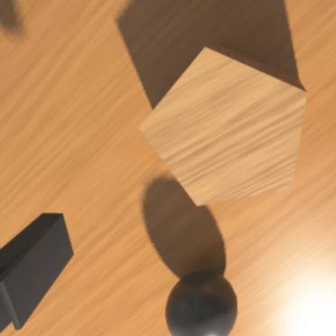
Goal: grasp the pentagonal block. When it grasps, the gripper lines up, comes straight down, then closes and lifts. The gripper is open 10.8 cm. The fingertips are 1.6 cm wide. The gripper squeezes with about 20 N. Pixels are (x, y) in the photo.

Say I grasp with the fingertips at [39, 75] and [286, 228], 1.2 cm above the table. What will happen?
It slips out as the fingers close.
